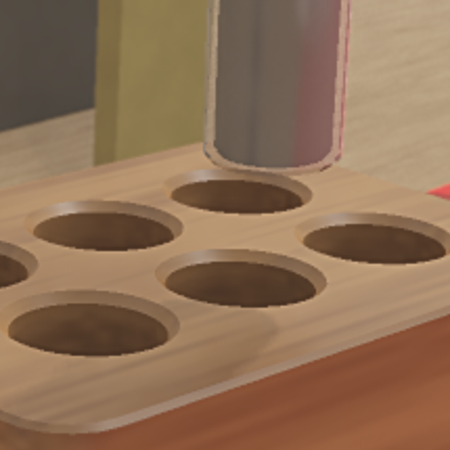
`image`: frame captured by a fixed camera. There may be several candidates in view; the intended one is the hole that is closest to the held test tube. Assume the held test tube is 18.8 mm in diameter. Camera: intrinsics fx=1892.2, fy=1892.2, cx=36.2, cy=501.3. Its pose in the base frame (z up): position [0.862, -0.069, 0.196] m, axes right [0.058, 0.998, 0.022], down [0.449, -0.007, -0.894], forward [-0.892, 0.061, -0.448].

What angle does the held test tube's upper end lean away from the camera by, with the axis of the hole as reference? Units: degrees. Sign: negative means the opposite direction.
0
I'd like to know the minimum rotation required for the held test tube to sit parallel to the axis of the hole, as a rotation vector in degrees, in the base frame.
[-2, 0, 0]
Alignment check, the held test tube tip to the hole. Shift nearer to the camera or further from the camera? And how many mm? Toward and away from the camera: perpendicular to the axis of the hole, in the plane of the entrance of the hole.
Nearer, 0.6 mm
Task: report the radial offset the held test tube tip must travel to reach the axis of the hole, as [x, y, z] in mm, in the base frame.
[0.0, -3.1, 0.0]
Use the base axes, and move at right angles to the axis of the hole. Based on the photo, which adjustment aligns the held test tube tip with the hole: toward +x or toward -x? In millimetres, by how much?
0.0 mm
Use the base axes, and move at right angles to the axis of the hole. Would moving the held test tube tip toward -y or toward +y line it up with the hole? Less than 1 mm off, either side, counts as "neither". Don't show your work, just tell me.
-y
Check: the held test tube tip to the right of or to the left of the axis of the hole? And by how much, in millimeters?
Right, 3.1 mm
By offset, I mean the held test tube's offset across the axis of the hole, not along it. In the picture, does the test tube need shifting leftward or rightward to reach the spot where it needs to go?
It needs shifting leftward.
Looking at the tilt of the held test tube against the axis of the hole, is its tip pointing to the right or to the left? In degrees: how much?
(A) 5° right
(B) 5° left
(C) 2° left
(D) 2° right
D
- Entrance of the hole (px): (240, 276)
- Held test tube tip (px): (272, 158)
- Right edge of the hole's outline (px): (316, 281)
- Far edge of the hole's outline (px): (243, 252)
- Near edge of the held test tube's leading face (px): (271, 176)
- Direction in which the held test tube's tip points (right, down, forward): [0.01, 0.90, 0.44]
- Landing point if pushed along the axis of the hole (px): (262, 276)
